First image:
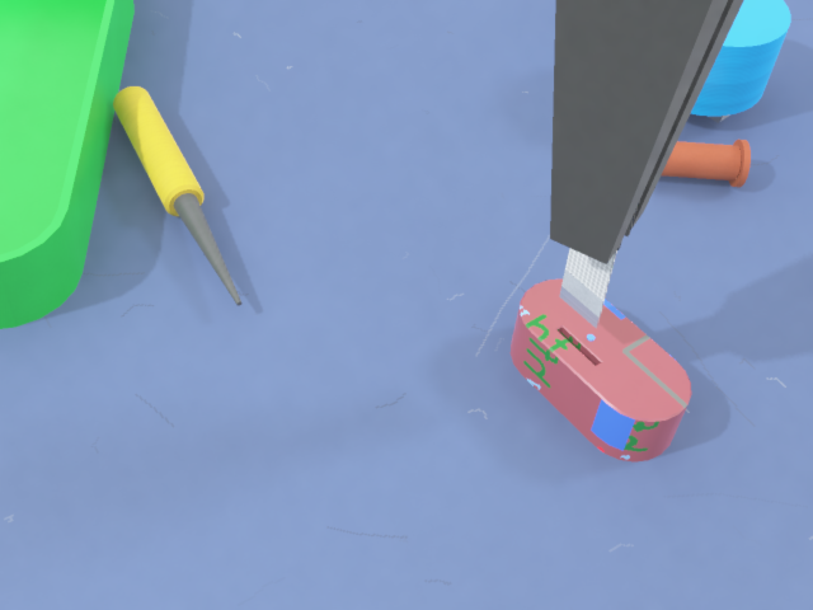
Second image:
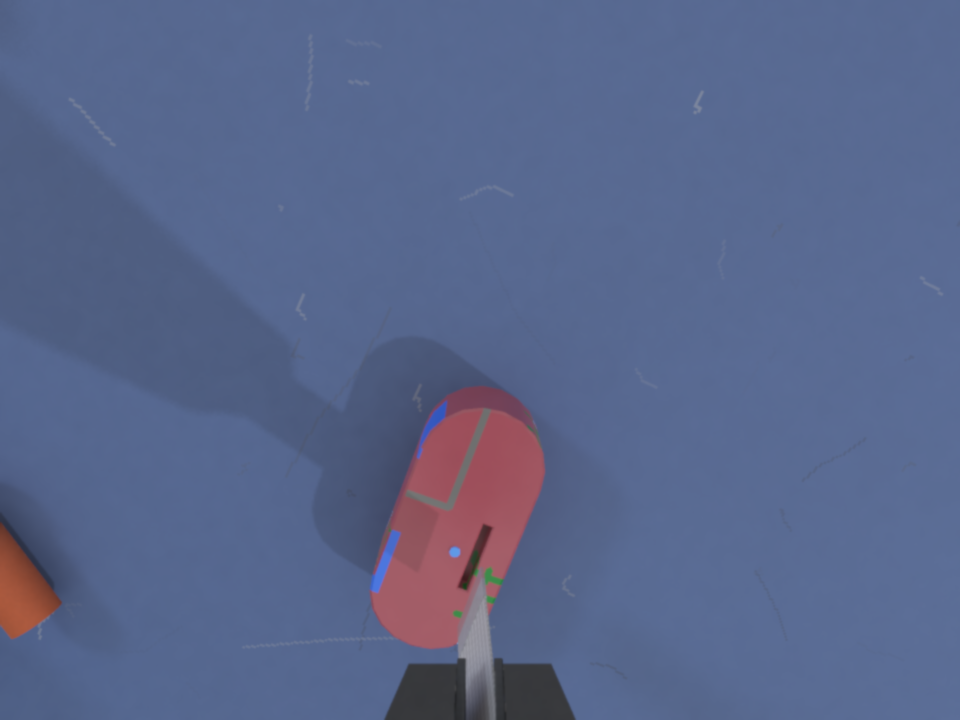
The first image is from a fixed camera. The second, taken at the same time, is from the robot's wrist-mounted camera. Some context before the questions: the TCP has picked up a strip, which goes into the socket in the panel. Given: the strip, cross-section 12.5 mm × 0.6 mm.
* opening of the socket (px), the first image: [578, 345]
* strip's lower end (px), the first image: [578, 311]
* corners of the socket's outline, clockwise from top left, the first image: [556, 329], [562, 326], [601, 361], [595, 365]
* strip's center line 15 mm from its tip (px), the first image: [588, 269]
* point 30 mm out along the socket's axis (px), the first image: [604, 260]
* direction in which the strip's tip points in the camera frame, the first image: [-0.03, 0.65, 0.76]
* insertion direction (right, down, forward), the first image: [-0.07, 0.67, 0.74]
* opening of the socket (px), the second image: [475, 558]
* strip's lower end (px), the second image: [470, 597]
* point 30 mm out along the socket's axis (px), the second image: [474, 646]
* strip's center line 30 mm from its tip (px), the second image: [478, 706]
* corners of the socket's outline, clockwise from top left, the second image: [483, 524], [492, 528], [467, 591], [457, 588]
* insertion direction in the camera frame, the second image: [0.00, -0.21, 0.98]
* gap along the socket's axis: 10 mm
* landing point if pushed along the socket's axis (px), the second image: [470, 571]
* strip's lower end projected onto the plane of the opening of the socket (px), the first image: [570, 338]
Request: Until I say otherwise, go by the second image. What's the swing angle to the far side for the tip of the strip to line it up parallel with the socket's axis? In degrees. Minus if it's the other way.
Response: 1
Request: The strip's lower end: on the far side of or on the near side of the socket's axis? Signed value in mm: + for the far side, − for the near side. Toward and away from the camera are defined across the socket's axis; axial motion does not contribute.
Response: 3
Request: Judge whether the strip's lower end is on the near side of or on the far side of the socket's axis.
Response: far side
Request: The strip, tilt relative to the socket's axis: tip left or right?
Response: left
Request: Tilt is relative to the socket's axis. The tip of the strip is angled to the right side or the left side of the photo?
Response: It is angled to the left side.
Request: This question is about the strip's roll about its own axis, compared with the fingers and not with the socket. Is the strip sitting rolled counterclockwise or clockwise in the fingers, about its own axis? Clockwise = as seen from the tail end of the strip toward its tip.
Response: clockwise
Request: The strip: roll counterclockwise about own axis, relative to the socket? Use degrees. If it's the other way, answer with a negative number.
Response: 1
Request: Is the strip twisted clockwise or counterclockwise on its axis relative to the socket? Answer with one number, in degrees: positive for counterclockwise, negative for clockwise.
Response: 1
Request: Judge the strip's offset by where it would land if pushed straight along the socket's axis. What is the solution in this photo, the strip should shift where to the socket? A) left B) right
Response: B
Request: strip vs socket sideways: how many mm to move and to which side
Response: 1 mm, right
